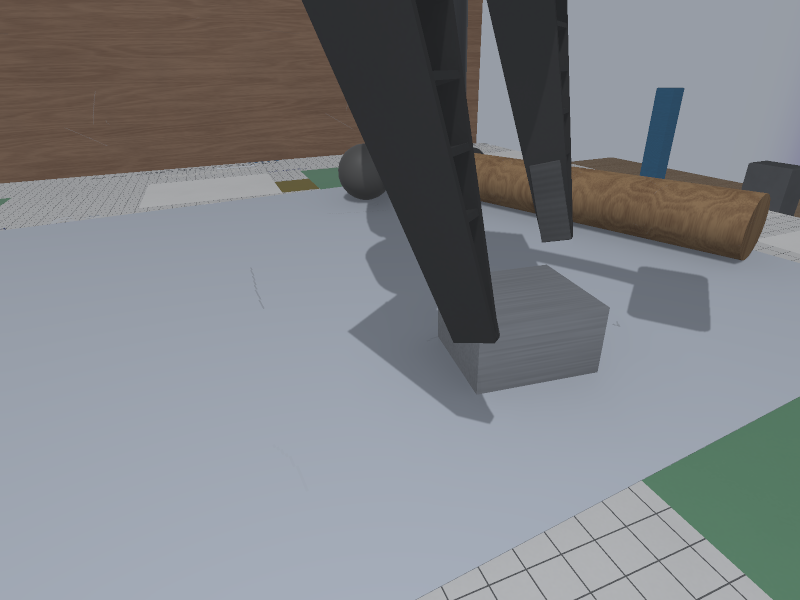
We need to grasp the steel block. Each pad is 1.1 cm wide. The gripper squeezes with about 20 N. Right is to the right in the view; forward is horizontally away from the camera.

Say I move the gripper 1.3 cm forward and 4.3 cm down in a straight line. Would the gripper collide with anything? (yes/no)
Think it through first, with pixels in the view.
Path of the gripper's tip: (525, 278) to (506, 372)
Height above the table: 3.6 cm to -0.7 cm
After 1.2 cm, a finger hits the steel block at (541, 265).
Answer: yes
